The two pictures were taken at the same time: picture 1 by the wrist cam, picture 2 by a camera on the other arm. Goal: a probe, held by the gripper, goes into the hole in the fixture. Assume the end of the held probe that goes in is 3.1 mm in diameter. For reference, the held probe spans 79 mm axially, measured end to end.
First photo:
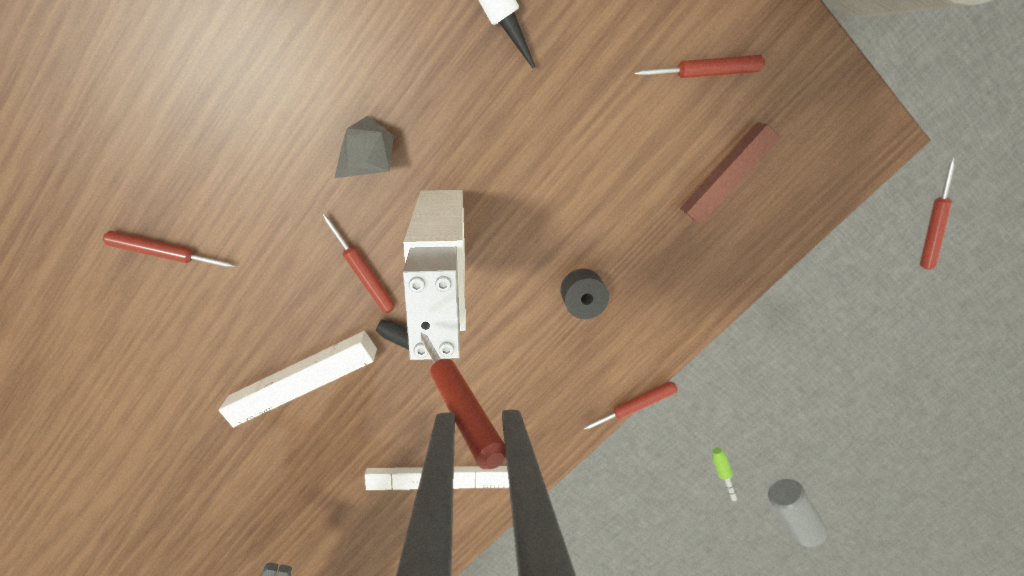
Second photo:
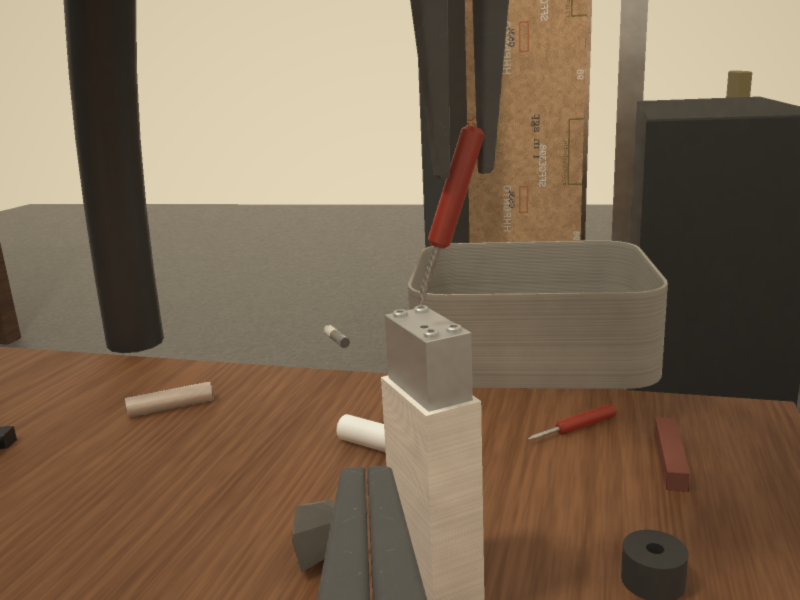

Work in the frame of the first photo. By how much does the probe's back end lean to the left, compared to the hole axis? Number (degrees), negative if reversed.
-20
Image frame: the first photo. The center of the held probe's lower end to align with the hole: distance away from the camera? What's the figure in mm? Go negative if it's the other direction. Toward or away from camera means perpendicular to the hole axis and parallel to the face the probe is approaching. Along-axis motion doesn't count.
2
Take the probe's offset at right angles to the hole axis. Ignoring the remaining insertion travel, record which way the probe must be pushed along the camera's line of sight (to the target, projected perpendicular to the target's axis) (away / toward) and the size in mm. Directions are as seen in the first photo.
Away, 2 mm
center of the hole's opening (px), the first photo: (425, 325)
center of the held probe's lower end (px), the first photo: (421, 332)
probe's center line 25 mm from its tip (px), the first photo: (439, 364)
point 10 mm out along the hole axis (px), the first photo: (424, 336)
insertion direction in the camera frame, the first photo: [-0.07, -0.38, 0.92]
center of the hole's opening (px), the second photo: (424, 326)
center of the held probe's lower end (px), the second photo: (419, 305)
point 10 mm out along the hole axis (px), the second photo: (423, 305)
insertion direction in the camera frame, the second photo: [0.05, 0.95, 0.30]
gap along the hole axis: 10 mm
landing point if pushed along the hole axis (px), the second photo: (420, 326)
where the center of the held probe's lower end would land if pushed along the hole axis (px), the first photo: (422, 322)
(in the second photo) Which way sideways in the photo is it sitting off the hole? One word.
left
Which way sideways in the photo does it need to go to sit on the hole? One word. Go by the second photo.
right
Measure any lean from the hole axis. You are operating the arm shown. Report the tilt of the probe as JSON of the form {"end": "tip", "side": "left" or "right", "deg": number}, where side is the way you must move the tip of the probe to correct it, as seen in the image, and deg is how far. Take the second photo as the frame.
{"end": "tip", "side": "right", "deg": 19}
